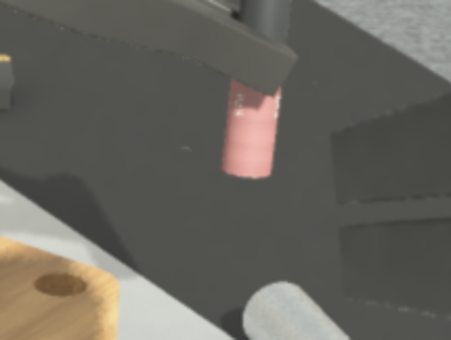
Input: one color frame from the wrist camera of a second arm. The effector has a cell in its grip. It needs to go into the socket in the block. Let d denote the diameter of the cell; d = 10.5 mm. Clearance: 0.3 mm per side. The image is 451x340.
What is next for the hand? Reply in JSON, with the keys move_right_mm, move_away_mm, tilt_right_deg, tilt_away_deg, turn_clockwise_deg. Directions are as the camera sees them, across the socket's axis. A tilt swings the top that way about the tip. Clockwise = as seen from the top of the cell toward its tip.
{"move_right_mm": -37.3, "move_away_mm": -23.8, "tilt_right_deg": -2, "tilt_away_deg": -8, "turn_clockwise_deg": 0}
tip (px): [245, 172]
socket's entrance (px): [60, 283]
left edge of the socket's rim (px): [33, 281]
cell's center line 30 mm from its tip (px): [261, 34]
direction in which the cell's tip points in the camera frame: [-0.08, 0.97, 0.21]
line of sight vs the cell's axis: 78°
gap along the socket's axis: 17.8 mm
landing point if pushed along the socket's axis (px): [239, 248]
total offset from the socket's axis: 44.2 mm
